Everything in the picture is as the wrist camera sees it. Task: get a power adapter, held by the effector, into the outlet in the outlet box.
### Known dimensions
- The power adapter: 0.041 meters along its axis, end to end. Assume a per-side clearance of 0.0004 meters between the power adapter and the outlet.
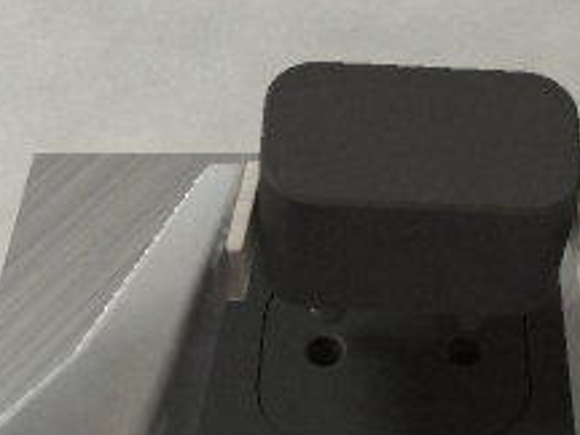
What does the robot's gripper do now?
Swing the power adapter's top 4° left and 8° away from the camera, pivoting on its leading end. Move the power adapter 1 mm left and 2 mm toward the camera. Then slide it straight in.
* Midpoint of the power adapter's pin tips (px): (399, 315)
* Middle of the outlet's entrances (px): (394, 349)
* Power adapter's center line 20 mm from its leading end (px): (409, 234)
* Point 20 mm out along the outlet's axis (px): (393, 252)
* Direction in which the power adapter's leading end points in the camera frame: [-0.07, 0.68, 0.73]
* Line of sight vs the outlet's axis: 37°
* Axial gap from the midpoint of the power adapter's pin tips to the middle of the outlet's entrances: 5 mm
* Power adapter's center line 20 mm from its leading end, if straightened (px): (398, 215)
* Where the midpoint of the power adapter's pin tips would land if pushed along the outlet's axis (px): (399, 338)
